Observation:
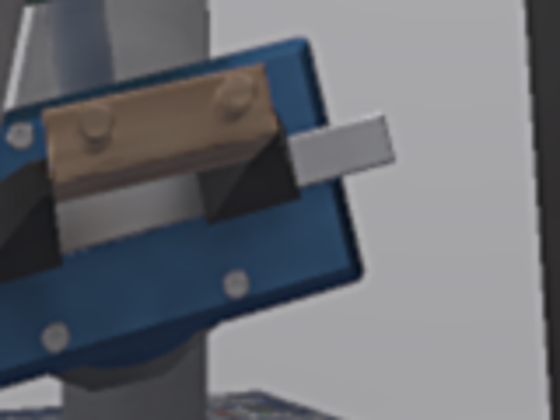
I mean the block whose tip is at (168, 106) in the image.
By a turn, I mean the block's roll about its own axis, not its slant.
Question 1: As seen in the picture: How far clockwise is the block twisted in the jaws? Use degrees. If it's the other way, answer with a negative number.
2
